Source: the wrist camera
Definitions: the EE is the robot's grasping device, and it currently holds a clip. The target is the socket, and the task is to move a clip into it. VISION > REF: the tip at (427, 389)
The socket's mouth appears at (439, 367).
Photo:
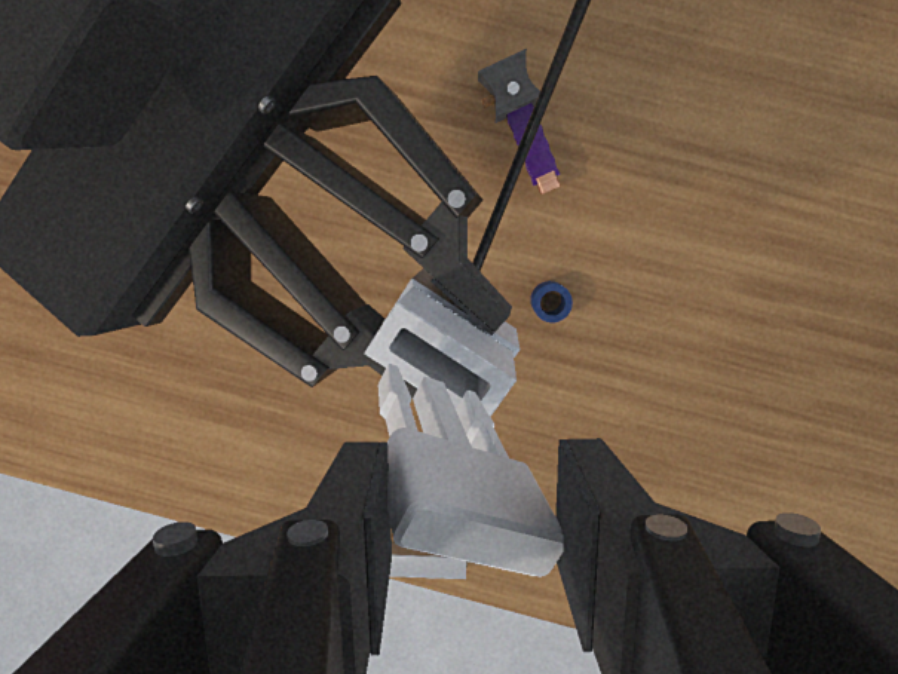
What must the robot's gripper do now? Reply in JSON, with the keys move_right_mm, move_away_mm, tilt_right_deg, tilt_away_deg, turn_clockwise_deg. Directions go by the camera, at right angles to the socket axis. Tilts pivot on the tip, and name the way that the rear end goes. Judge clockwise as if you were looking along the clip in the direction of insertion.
{"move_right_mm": 0.9, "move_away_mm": -3.9, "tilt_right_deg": -20, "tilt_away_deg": -7, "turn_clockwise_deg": 8}

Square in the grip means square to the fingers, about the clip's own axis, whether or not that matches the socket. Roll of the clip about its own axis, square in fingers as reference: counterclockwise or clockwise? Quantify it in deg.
26.9° clockwise

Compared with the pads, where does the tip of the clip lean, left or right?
Left

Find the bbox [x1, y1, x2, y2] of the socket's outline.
[387, 325, 492, 407]

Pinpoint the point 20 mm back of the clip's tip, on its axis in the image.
(446, 439)

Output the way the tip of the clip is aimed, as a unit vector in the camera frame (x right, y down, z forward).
[-0.21, -0.41, 0.89]

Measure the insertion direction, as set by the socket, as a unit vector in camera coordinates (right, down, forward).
[0.08, -0.21, 0.98]

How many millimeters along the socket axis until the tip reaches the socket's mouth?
7.1 mm

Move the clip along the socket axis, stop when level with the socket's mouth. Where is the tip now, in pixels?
(431, 380)
